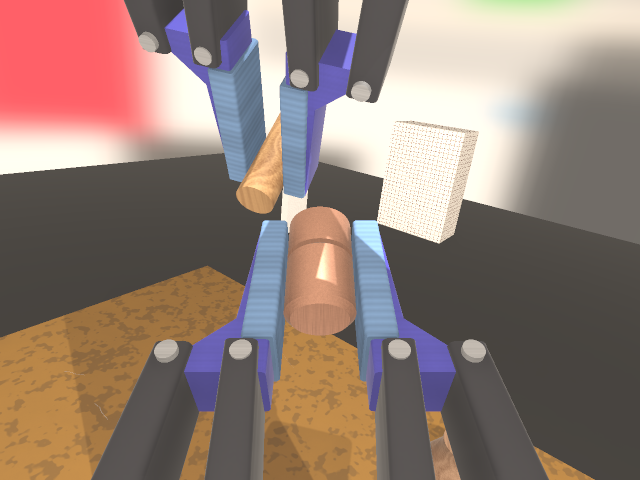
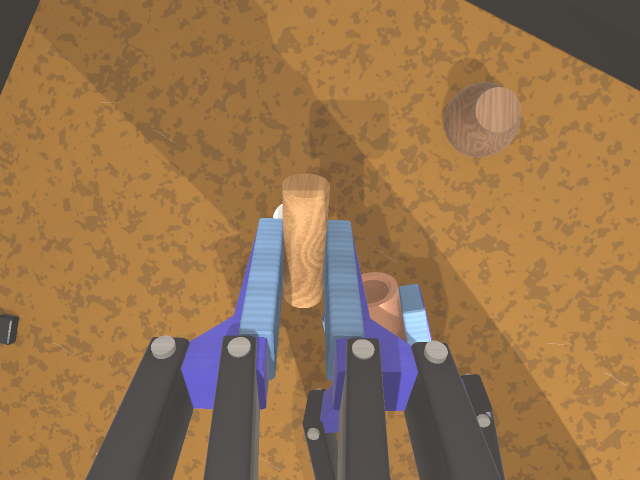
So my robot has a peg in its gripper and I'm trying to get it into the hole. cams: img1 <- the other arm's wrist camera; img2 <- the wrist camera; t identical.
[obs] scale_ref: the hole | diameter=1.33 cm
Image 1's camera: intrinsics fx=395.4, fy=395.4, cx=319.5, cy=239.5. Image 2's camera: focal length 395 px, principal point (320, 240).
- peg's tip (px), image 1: (254, 200)
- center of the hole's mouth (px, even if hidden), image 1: (319, 228)
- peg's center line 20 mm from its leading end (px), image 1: (276, 158)
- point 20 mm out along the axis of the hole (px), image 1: (319, 188)
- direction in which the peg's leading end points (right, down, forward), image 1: [-0.29, 0.79, -0.54]
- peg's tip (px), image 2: (303, 293)
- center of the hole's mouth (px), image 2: (369, 288)
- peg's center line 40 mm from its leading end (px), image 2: (306, 190)
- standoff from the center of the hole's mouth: 6.6 mm
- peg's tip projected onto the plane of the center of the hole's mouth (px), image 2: (308, 309)
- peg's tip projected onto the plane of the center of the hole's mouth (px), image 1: (252, 214)

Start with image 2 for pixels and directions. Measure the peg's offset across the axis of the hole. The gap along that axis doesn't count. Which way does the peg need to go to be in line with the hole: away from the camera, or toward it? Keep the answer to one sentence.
It needs to go away from the camera.

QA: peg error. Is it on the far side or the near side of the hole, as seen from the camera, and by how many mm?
Near side, 1.9 mm

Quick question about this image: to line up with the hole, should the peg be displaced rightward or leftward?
It should be displaced rightward.

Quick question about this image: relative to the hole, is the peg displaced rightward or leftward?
It's displaced leftward.

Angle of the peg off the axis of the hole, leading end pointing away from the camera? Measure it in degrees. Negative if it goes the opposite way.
12

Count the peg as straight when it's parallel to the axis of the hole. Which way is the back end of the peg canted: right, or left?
It's canted right.
